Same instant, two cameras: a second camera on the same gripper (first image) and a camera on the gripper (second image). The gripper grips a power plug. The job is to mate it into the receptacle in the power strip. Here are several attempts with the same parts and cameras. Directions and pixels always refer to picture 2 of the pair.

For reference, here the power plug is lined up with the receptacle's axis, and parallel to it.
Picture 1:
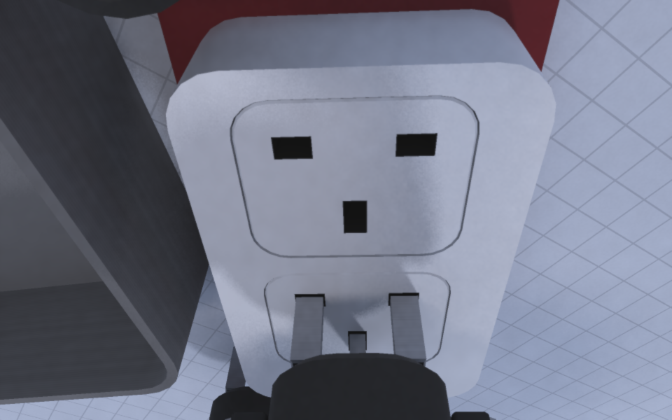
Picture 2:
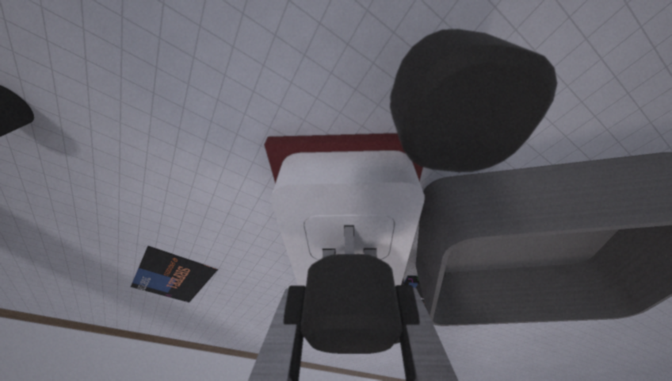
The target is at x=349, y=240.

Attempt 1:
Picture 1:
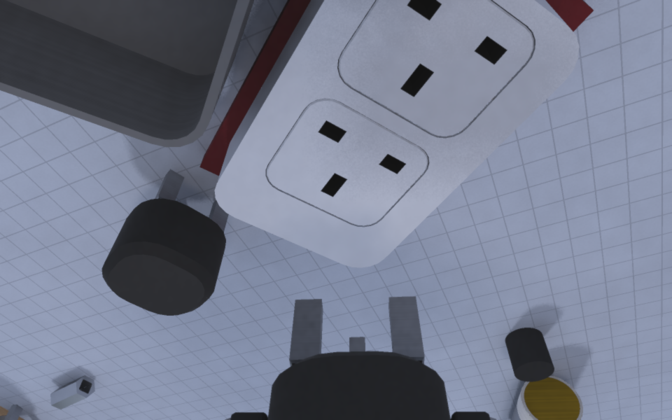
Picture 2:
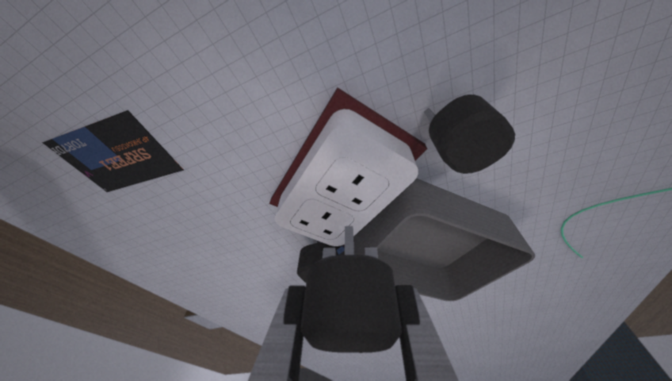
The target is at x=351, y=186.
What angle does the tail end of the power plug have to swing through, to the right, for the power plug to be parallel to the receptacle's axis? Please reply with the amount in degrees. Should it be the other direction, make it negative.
0.3
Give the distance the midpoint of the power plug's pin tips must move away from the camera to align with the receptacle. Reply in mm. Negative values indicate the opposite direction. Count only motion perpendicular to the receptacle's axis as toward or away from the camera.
10.5
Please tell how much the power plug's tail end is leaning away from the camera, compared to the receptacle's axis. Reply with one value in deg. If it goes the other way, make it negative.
2.5

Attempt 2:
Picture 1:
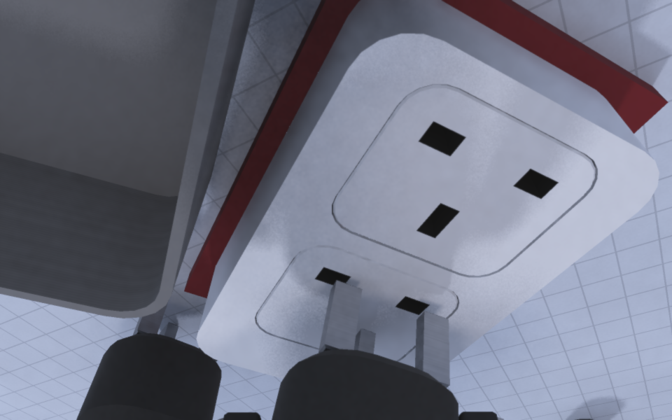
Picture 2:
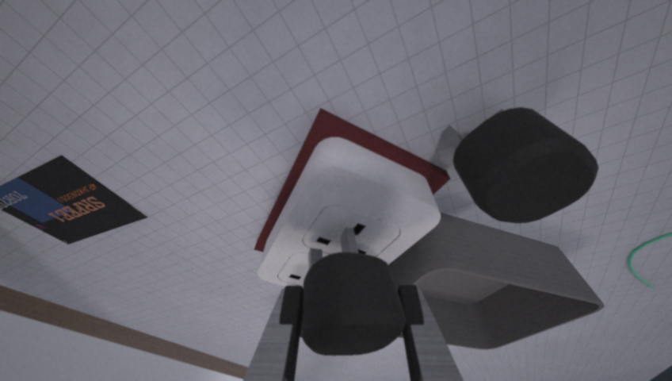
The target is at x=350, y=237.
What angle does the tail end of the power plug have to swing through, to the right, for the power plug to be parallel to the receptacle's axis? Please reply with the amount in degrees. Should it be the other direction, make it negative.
-7.5
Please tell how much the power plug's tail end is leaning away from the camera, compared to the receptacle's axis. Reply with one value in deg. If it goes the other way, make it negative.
-2.0

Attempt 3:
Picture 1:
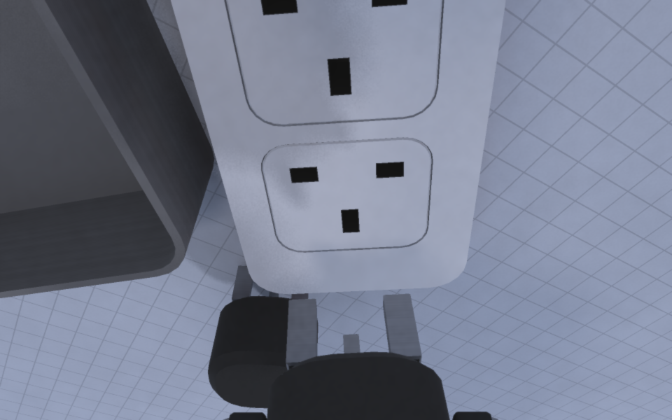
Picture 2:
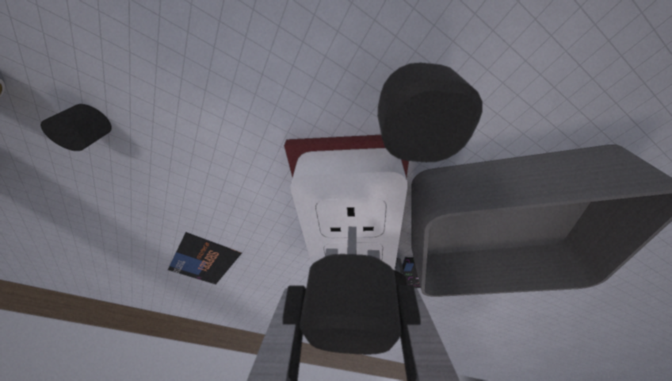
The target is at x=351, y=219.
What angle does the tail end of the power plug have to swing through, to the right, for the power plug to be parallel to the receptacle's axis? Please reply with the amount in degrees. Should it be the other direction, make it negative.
2.1
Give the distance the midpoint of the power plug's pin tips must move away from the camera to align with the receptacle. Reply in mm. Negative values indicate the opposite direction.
16.9
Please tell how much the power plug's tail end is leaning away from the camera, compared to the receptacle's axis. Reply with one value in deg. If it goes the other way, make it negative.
0.3

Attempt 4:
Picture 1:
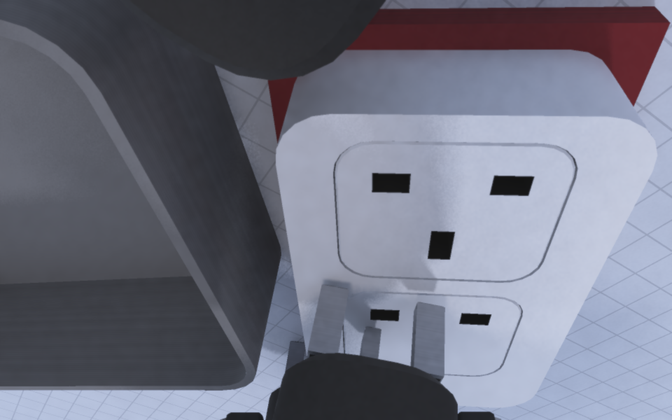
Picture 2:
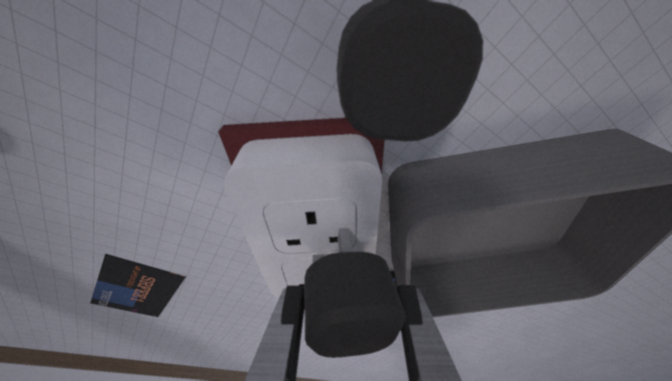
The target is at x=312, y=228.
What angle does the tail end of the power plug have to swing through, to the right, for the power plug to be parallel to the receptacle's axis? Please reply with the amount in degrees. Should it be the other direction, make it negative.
-4.3
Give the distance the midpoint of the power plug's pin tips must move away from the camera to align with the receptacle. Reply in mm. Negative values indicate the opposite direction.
-9.6
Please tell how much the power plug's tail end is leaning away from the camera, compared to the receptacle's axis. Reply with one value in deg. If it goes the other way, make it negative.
-3.2
